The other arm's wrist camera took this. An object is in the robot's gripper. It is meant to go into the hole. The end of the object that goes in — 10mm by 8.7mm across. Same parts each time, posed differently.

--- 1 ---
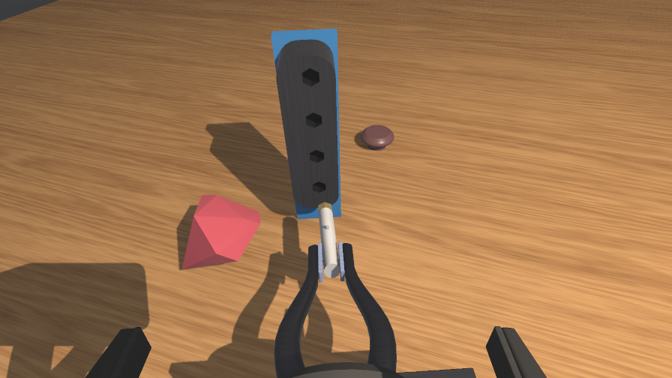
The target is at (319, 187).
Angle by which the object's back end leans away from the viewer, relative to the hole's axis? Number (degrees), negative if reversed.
1.8
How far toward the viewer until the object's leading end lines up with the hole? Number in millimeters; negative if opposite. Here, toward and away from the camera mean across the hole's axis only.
1
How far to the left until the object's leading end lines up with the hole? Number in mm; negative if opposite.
3
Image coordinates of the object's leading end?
(324, 206)
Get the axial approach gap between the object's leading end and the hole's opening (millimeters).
18 mm

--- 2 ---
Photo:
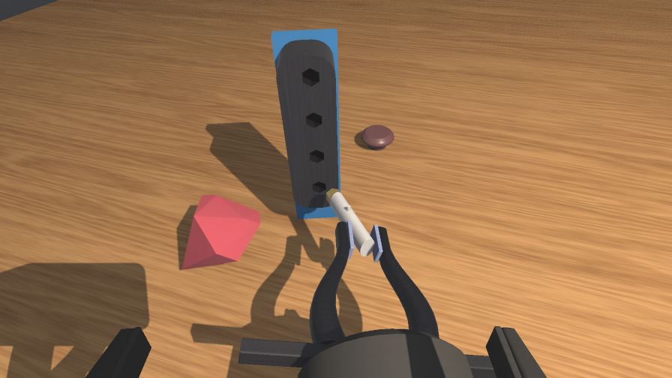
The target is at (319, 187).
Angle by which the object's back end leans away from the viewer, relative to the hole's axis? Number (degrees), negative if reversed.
-0.1
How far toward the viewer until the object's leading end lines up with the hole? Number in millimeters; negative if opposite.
-6
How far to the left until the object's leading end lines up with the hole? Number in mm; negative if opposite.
8
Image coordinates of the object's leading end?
(331, 193)
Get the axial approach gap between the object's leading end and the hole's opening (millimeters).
13 mm

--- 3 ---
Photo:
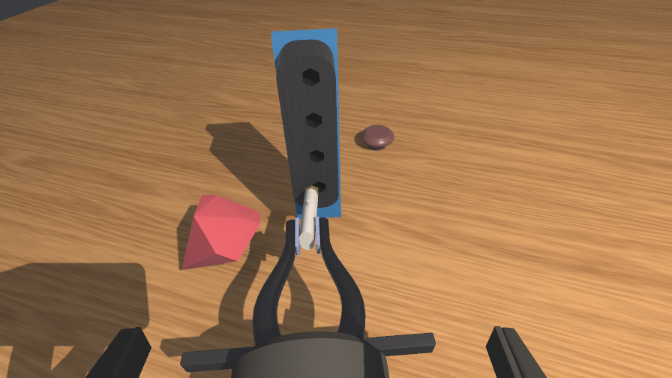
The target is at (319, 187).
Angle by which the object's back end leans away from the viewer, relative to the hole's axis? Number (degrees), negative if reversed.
-6.5
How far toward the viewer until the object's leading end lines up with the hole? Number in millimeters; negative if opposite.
3
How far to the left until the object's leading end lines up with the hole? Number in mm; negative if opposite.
-5
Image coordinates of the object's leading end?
(311, 190)
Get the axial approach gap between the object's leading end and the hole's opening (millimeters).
1 mm

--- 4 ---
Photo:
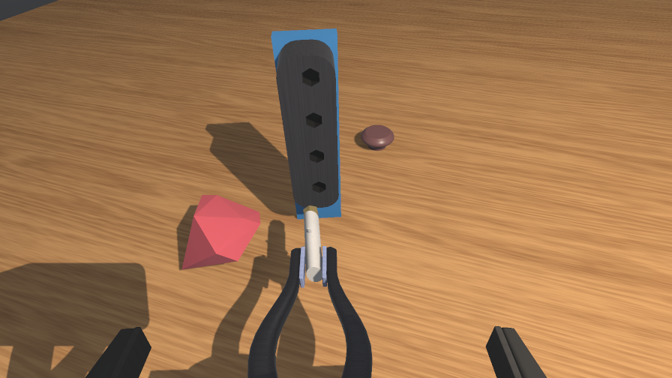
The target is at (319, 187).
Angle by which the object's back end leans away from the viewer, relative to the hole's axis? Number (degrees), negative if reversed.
0.0
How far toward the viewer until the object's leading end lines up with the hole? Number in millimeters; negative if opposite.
0
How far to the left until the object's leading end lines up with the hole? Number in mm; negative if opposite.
-6
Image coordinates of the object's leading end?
(310, 210)
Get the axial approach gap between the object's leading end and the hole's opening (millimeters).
21 mm

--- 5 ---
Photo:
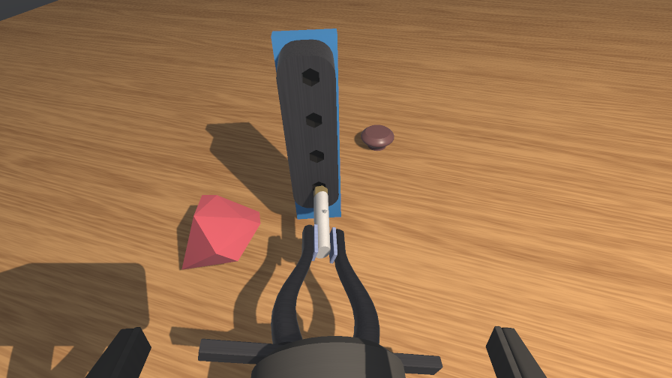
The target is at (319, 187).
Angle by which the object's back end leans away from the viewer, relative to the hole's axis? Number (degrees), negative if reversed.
7.7
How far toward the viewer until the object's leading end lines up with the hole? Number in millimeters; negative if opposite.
1
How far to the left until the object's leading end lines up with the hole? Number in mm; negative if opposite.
1
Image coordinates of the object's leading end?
(320, 189)
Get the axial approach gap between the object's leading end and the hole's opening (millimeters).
2 mm

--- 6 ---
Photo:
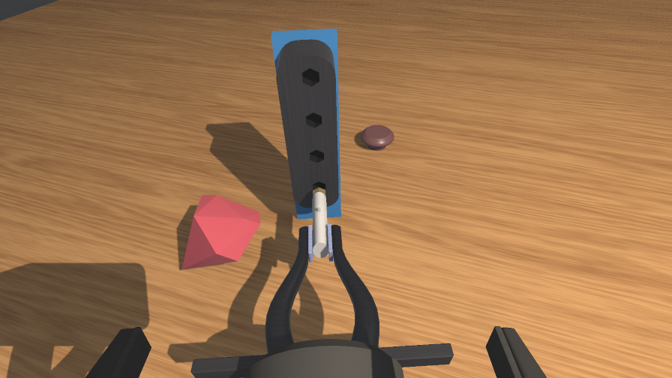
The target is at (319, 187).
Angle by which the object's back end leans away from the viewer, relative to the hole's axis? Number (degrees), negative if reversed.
0.0
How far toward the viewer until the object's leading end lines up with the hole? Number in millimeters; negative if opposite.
0
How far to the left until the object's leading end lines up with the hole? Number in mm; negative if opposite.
0
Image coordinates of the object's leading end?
(319, 192)
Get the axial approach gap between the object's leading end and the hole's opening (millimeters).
5 mm

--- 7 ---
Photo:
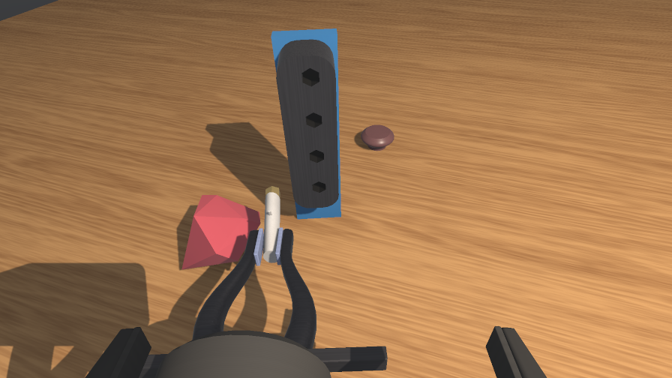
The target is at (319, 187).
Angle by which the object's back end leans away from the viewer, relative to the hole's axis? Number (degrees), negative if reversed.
7.9
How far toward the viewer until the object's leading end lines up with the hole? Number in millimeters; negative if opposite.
-3
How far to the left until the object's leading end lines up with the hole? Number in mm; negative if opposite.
-31
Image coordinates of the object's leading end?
(272, 190)
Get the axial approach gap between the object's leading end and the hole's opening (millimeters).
9 mm

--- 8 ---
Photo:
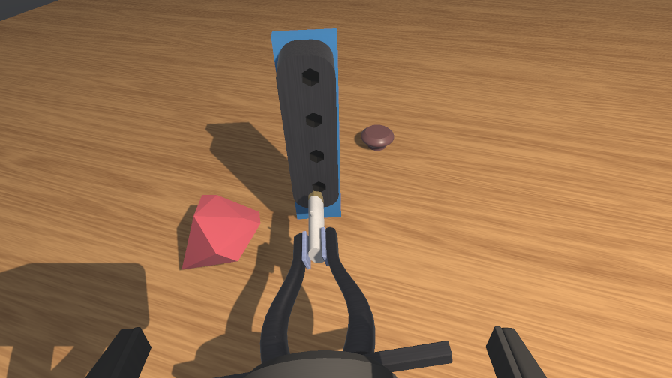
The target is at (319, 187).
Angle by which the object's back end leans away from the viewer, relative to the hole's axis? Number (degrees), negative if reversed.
0.0
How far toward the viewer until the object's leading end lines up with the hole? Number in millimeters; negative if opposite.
-2
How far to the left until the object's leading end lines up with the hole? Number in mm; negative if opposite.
-2
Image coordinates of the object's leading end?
(316, 195)
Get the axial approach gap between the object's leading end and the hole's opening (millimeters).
10 mm
